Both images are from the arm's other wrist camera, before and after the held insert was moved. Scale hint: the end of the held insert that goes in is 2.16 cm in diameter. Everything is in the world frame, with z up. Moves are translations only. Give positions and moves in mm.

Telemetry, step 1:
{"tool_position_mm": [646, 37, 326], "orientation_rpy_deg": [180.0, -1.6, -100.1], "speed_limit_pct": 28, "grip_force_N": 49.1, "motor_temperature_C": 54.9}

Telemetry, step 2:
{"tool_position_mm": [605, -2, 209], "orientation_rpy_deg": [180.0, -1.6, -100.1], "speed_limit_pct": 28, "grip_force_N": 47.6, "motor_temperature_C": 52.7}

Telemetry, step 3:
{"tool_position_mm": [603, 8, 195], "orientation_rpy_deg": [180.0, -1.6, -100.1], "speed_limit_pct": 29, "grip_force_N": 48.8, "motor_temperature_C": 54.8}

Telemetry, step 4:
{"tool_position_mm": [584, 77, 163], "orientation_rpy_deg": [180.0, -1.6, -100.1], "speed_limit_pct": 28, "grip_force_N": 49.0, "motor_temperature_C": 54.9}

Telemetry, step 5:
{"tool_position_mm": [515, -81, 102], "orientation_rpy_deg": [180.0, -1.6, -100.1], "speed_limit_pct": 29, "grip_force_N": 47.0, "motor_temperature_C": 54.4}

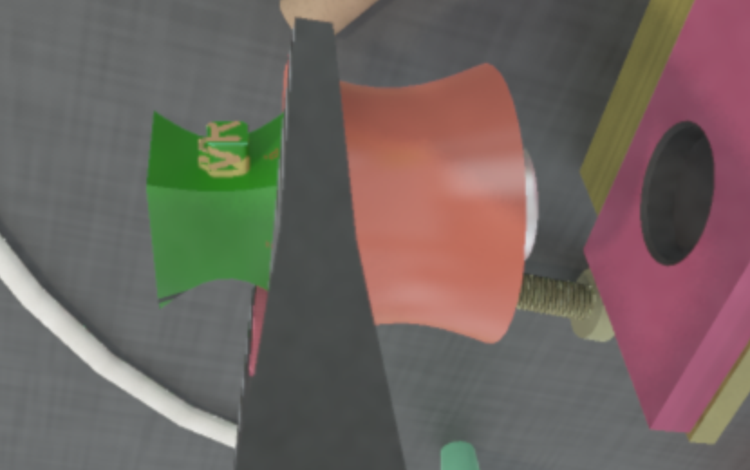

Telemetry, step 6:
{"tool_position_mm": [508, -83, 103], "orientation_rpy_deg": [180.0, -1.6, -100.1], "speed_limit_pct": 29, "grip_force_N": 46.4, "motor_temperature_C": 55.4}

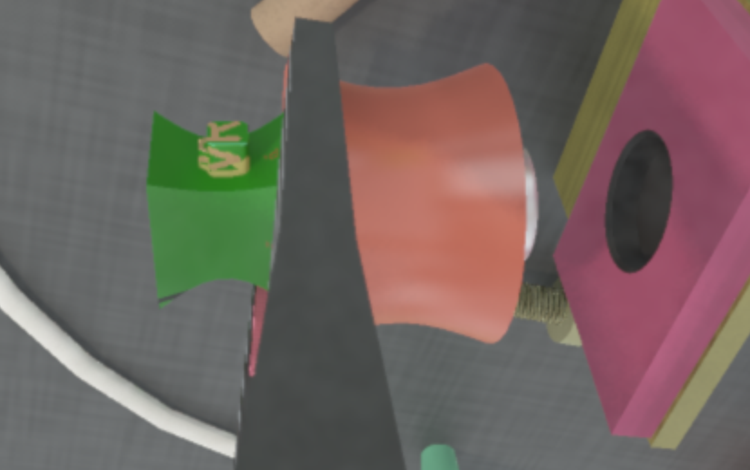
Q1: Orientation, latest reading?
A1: [180.0, -1.6, -100.1]
